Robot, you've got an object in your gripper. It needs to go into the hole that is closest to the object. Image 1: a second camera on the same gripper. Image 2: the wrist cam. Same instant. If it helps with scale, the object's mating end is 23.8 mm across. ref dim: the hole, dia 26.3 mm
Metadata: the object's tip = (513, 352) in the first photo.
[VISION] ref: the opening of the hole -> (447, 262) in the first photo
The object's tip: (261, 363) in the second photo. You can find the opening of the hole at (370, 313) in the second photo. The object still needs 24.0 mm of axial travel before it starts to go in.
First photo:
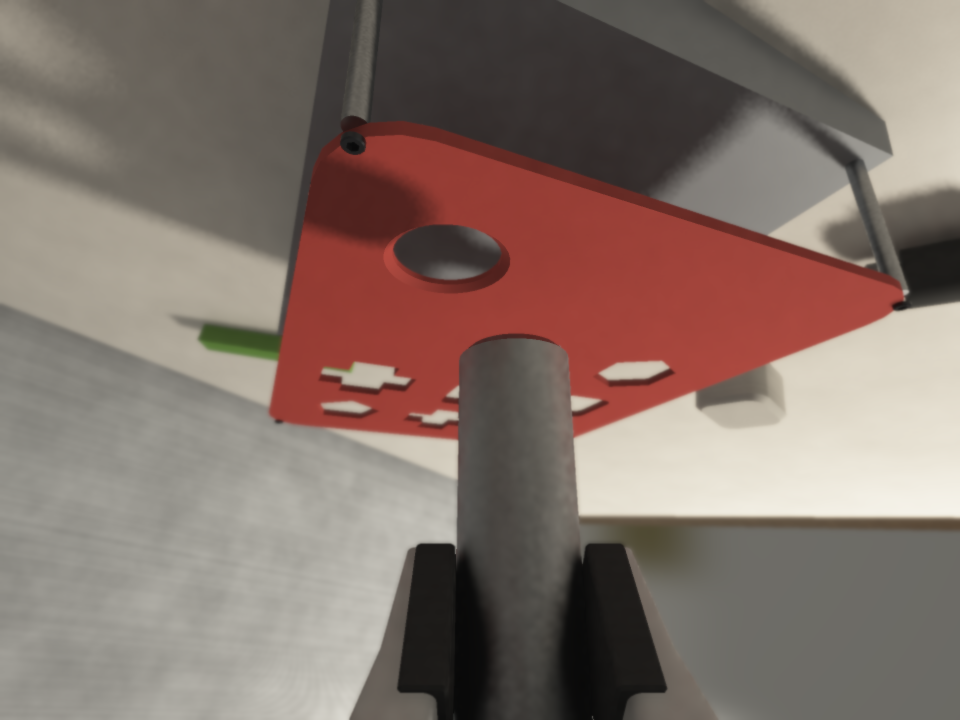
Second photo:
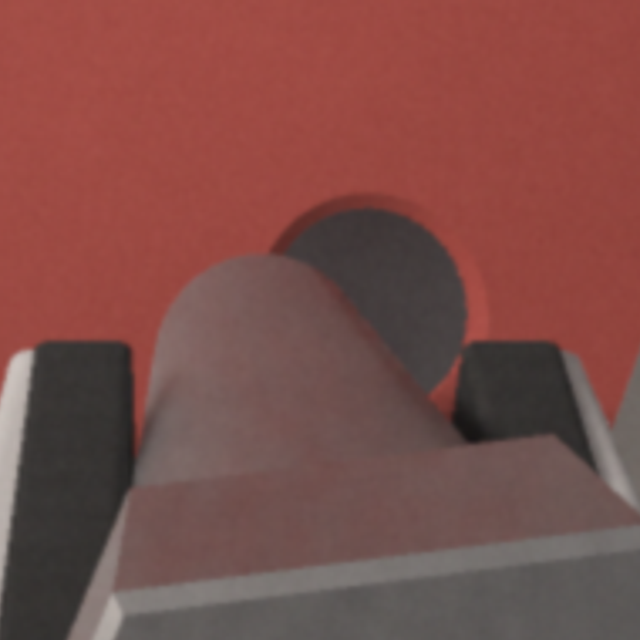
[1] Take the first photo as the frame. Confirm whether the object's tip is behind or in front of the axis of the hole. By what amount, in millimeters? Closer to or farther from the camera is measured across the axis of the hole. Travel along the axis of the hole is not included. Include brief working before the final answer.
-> Tip at (513, 352), hole at (447, 262)
Gap along the axis ≈ 24.0 mm
Pushed straight in, it lands at (510, 258)
Its miss has a component of 4.1 px toward the viewer
Scale that way ≈ 2.29 px/mm
Offset = 4.1 / 2.29 = 1.8 mm
Answer: 1.8 mm in front
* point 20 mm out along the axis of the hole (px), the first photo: (445, 338)
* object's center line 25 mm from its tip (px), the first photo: (516, 465)
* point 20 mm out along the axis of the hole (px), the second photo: (393, 340)
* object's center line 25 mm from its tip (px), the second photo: (275, 414)
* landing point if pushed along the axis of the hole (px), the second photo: (252, 327)
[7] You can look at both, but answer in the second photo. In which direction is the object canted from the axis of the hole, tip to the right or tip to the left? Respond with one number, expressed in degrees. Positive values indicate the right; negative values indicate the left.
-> 0
